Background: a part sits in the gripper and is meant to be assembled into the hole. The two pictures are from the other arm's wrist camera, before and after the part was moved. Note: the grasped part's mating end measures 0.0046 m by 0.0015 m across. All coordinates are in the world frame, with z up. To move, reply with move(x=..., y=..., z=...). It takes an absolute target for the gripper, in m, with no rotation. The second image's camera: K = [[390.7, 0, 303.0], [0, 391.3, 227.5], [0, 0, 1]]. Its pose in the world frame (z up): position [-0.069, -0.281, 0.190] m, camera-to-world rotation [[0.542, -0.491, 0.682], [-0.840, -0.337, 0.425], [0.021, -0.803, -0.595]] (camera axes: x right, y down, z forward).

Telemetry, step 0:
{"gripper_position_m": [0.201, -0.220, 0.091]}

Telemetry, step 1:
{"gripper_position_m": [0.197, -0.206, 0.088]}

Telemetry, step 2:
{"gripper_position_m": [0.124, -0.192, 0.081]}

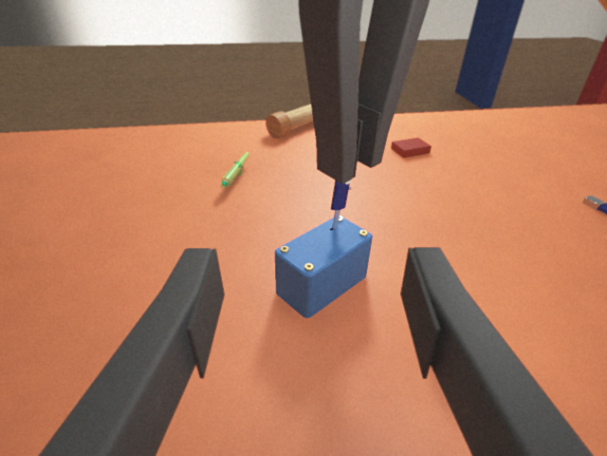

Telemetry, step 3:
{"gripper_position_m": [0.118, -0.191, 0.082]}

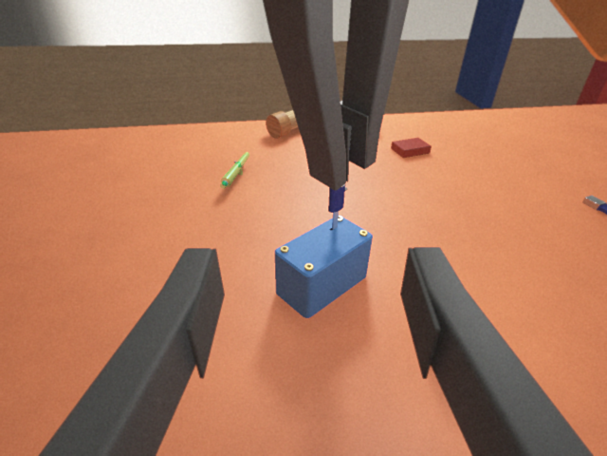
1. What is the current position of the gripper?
[0.118, -0.191, 0.082]
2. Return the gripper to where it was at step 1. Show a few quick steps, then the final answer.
Now at [0.118, -0.191, 0.082]
Move by [0.079, -0.015, 0.006]
x: 0.118 + 0.079 = 0.197
y: -0.191 - 0.015 = -0.206
z: 0.082 + 0.006 = 0.088
Answer: move(x=0.197, y=-0.206, z=0.088)
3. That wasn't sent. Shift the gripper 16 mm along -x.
move(x=0.102, y=-0.191, z=0.082)
